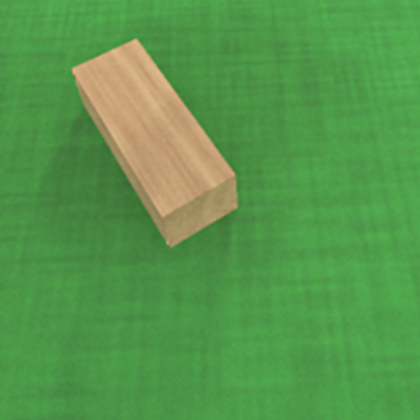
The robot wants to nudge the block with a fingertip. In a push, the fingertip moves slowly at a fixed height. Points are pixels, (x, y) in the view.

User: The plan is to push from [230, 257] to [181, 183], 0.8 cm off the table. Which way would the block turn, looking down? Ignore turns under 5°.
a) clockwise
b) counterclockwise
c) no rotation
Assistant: c
